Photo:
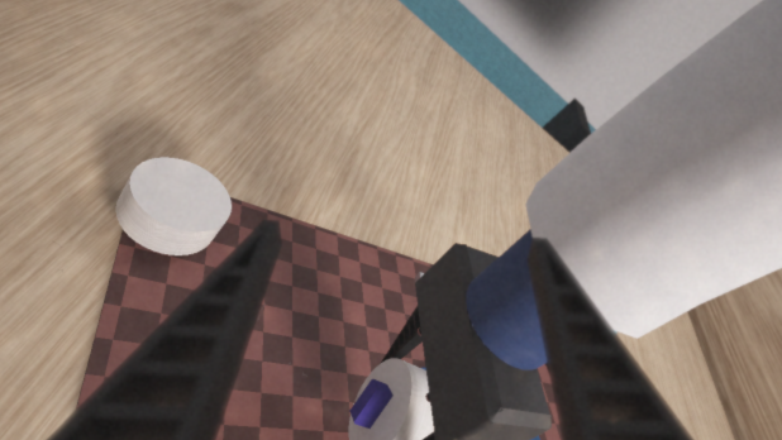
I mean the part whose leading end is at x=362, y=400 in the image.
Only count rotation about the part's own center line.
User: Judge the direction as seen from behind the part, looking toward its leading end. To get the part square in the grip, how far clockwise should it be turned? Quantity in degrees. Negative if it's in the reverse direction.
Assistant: -31
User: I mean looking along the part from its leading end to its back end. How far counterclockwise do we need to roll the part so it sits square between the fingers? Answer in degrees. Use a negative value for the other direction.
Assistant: -31
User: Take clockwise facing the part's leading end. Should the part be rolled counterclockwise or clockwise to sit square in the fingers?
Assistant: clockwise
